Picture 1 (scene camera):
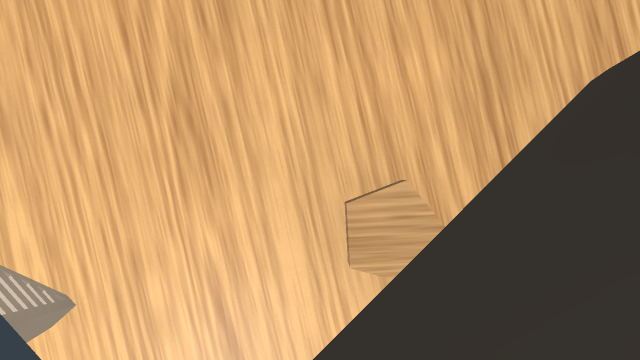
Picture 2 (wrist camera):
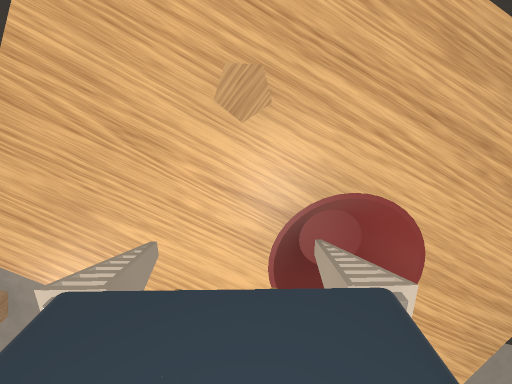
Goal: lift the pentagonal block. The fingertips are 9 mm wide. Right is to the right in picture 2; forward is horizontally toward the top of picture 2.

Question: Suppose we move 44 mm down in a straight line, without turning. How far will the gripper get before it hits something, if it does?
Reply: About 32 mm
